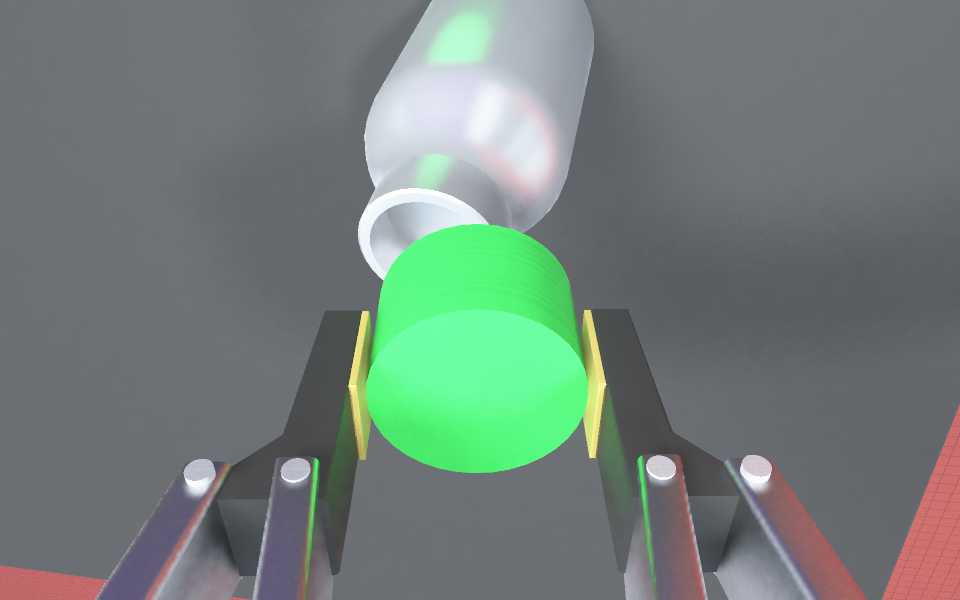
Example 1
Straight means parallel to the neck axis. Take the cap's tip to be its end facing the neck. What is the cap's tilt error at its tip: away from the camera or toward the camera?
The tip is off by 11° away from the camera.
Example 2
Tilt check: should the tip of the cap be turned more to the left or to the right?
right
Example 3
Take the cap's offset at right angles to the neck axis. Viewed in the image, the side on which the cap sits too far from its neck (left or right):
Right
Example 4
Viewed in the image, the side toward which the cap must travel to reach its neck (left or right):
Left
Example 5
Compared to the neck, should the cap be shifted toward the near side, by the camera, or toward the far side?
Toward the far side, 19.7 mm.
